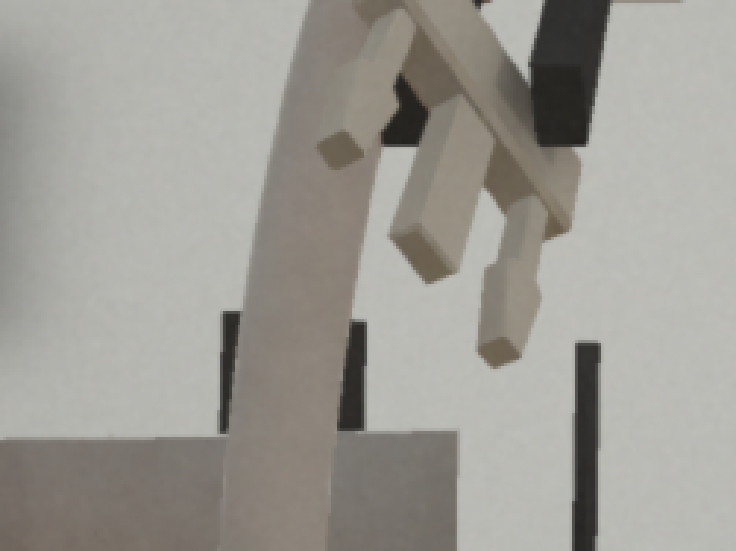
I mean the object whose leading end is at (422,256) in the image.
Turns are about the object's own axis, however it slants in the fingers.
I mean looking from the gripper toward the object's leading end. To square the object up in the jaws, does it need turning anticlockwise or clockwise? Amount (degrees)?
27° anticlockwise
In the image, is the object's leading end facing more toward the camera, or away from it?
toward
